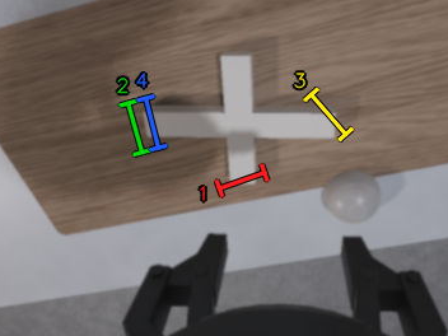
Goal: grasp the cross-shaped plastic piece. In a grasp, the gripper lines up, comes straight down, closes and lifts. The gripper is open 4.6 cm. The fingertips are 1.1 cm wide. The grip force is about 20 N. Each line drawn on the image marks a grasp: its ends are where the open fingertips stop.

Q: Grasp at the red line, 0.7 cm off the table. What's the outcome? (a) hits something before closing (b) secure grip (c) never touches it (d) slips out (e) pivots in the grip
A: d
